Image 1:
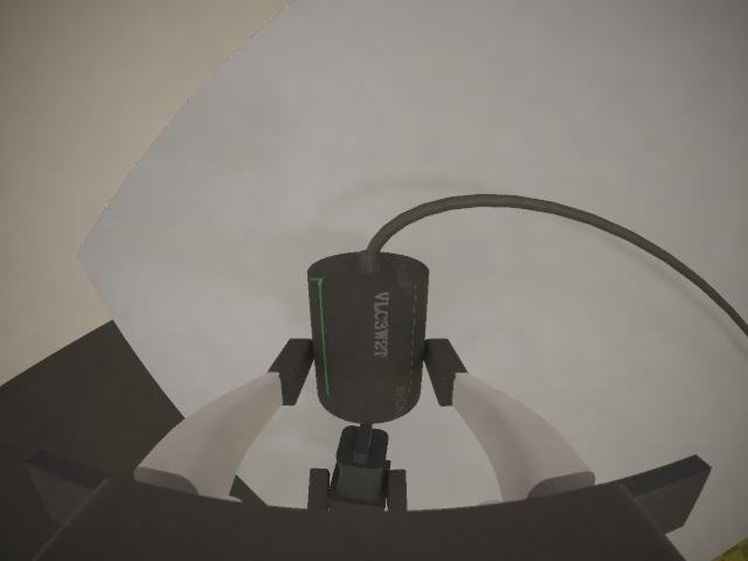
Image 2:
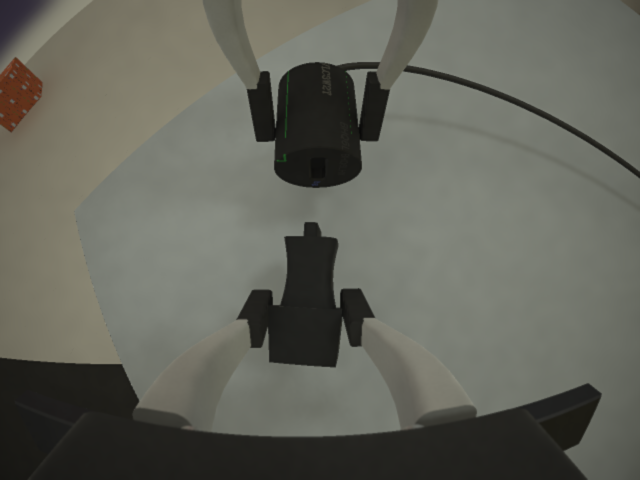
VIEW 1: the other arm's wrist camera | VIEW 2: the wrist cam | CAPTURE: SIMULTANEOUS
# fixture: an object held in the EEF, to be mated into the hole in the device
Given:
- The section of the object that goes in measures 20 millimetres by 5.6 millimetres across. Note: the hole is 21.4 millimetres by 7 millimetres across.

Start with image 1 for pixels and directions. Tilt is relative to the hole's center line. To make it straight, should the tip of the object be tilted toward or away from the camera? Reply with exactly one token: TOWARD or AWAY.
AWAY

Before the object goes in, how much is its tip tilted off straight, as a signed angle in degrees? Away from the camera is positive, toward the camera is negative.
-5°

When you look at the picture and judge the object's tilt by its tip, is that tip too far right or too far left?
The tip is too far right.

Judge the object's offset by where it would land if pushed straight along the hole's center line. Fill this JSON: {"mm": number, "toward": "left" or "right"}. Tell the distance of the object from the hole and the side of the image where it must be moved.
{"mm": 2.5, "toward": "right"}

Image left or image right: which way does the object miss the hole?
Image left

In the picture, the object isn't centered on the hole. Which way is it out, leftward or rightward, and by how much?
Leftward, 2.5 mm
